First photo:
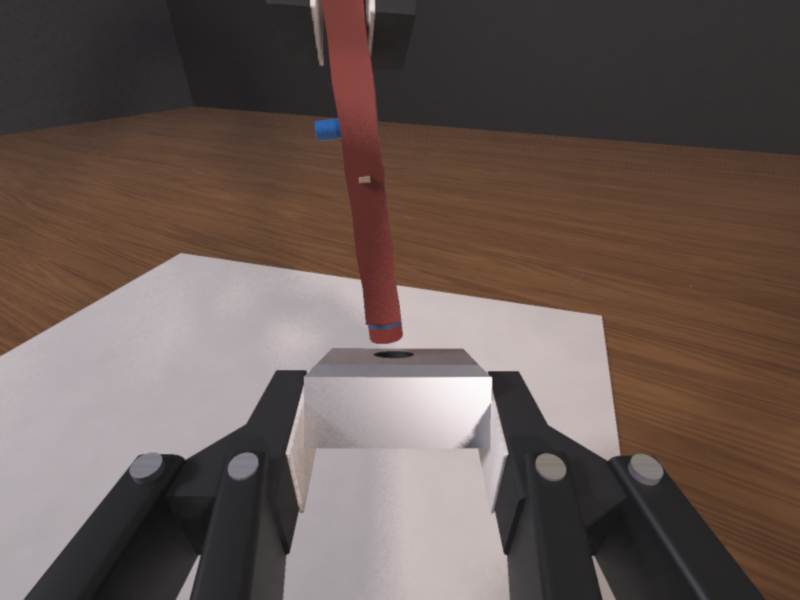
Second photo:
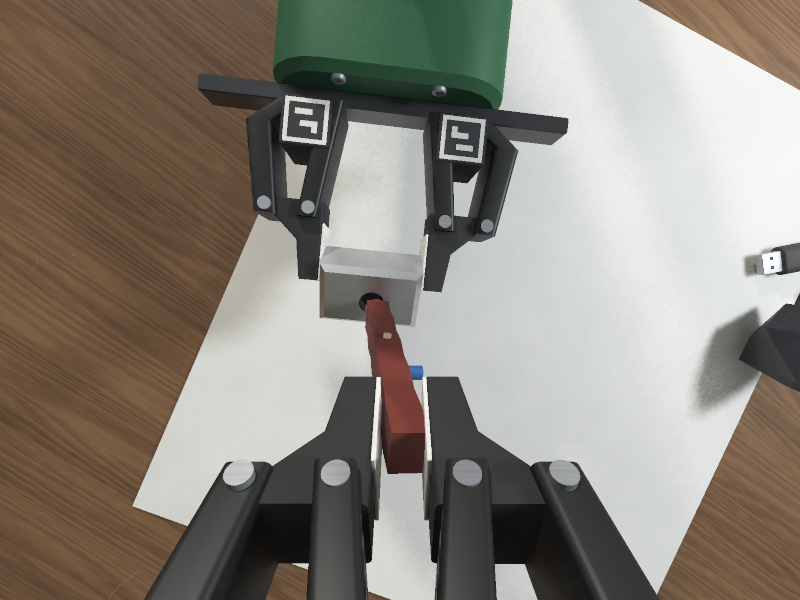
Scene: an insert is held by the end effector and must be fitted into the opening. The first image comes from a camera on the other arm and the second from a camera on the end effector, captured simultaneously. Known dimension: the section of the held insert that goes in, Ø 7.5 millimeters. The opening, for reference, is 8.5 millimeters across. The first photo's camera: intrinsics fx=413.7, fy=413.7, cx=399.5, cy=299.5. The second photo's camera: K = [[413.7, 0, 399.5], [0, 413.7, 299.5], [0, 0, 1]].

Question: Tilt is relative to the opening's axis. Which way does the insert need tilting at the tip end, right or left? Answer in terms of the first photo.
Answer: Left
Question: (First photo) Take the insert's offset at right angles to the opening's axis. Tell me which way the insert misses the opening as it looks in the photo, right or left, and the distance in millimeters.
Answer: Left, 1.6 millimeters
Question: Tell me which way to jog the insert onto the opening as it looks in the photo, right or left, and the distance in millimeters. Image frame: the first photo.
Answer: Right, 1.6 millimeters
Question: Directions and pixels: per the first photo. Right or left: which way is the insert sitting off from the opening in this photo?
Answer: left
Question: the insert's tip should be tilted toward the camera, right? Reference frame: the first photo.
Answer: yes
